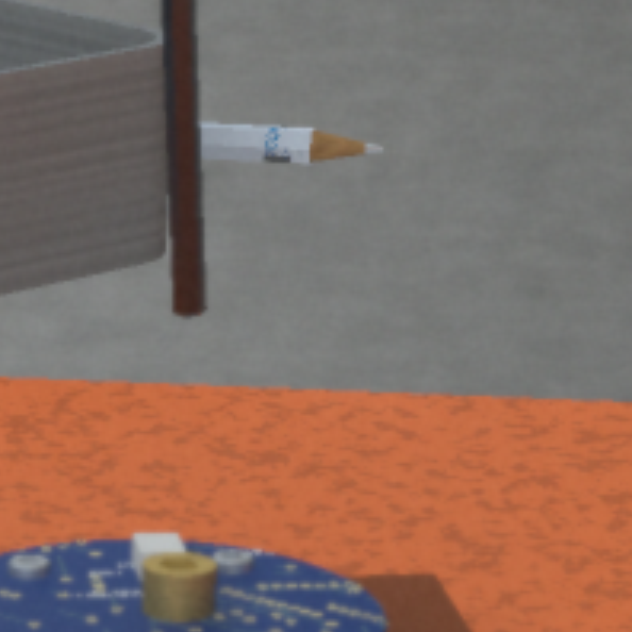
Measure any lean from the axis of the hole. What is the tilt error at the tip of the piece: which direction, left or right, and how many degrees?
Right, 3°
